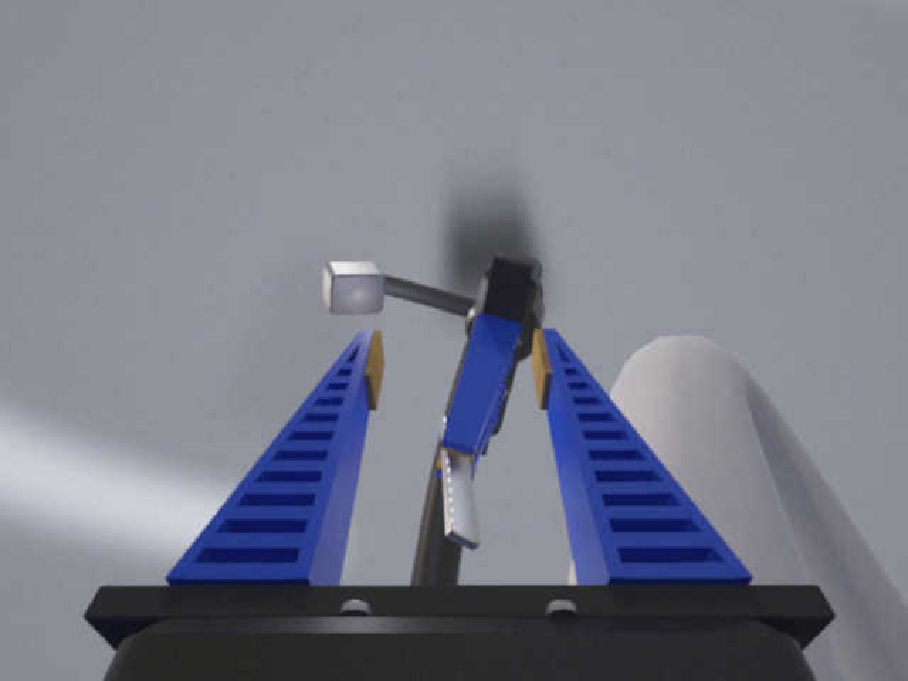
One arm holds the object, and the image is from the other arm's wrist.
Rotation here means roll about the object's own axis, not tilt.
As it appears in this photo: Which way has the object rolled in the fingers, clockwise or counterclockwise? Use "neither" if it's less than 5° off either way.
Clockwise

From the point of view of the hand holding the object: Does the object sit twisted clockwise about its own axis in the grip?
No

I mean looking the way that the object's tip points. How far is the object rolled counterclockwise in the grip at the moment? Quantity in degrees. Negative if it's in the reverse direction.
27

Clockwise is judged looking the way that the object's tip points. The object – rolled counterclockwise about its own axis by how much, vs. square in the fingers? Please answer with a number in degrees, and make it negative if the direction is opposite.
27
